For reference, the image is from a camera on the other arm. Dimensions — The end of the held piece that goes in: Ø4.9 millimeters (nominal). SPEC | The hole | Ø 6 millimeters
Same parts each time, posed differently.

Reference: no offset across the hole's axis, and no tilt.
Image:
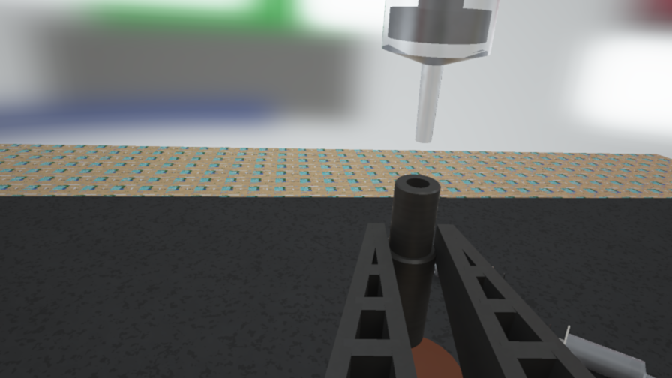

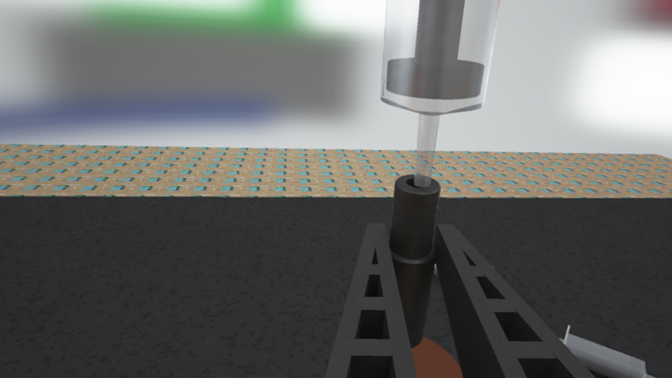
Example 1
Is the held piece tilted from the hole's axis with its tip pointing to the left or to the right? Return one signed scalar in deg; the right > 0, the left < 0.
1
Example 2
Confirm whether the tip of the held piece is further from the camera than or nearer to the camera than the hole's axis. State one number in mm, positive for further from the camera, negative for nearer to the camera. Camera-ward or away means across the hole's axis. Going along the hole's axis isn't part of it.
-1.0
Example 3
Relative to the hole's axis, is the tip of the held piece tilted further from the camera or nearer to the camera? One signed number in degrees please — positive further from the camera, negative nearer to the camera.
-2
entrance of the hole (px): (417, 183)
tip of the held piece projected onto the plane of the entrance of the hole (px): (421, 185)

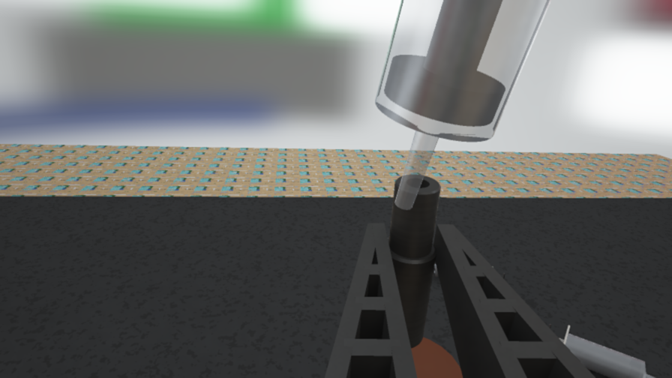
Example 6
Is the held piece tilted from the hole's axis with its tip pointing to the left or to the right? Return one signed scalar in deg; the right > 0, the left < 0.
-11
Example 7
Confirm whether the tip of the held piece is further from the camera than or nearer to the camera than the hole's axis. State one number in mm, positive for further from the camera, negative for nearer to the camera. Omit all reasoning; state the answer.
-16.8
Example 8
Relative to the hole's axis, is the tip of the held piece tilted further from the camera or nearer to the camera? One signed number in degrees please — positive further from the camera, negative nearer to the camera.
3
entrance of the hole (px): (417, 183)
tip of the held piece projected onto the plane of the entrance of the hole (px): (402, 212)

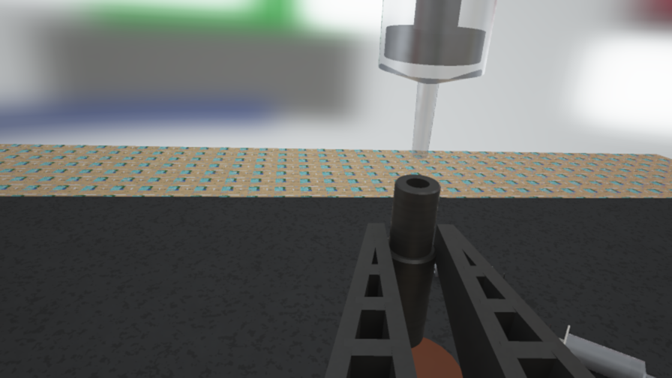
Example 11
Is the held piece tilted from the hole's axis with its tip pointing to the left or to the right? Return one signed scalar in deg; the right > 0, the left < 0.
0
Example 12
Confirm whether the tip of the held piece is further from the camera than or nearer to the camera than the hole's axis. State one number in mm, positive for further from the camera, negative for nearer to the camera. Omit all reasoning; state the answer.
0.1
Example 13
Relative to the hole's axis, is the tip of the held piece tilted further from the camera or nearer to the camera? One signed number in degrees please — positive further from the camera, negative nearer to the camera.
0
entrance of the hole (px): (417, 183)
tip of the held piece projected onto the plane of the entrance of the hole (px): (416, 182)

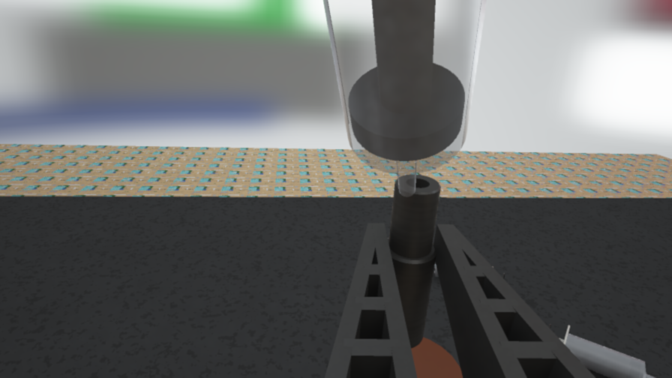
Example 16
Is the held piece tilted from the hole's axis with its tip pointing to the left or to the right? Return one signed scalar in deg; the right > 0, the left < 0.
4
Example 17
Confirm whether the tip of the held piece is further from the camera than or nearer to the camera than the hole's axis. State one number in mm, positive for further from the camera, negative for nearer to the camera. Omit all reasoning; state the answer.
-7.4
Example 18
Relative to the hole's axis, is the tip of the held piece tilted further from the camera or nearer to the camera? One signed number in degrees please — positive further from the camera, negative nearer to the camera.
29
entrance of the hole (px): (417, 183)
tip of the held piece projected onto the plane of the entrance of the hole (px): (406, 194)

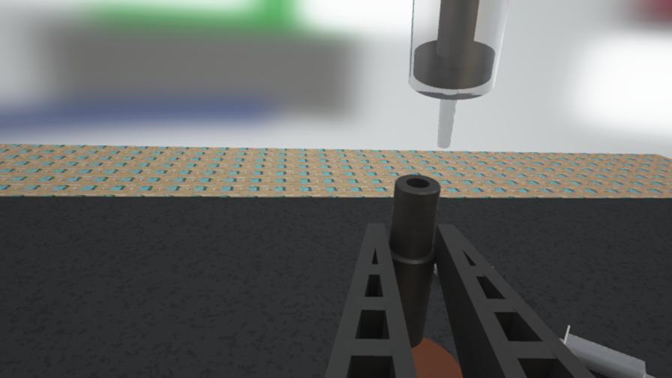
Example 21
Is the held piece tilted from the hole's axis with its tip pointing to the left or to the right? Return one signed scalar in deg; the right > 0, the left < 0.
2
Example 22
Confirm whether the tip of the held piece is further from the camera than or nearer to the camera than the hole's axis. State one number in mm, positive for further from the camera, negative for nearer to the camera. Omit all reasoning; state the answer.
29.5
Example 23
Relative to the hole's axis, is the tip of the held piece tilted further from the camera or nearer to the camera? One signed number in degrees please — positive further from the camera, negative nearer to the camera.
13
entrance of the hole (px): (417, 183)
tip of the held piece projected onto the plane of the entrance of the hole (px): (443, 147)

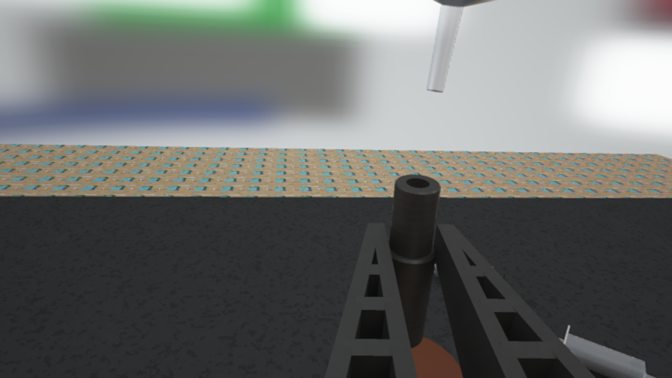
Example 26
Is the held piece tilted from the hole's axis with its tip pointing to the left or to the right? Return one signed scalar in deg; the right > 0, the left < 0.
-4
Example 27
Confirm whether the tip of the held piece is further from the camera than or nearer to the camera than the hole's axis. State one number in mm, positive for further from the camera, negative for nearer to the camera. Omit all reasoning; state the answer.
0.5
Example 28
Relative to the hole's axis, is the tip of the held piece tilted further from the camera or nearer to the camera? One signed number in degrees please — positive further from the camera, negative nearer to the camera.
-5
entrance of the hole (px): (417, 183)
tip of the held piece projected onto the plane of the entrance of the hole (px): (422, 182)

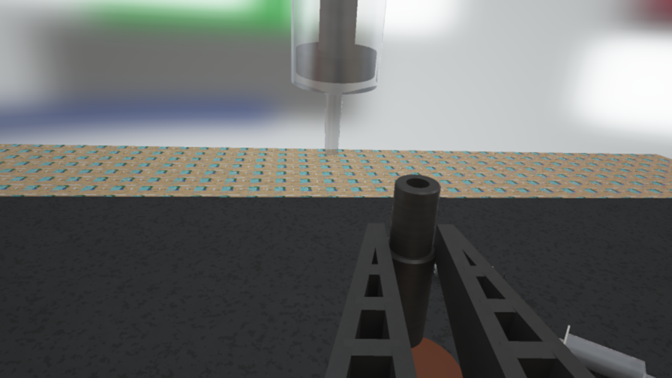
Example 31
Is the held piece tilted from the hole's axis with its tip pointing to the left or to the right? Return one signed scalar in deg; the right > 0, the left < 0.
-2
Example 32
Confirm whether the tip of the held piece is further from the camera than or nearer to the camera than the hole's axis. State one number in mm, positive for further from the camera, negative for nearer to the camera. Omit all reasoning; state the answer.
16.8
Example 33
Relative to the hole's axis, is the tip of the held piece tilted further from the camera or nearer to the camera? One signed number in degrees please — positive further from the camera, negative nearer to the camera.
3
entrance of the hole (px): (417, 183)
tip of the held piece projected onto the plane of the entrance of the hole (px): (331, 153)
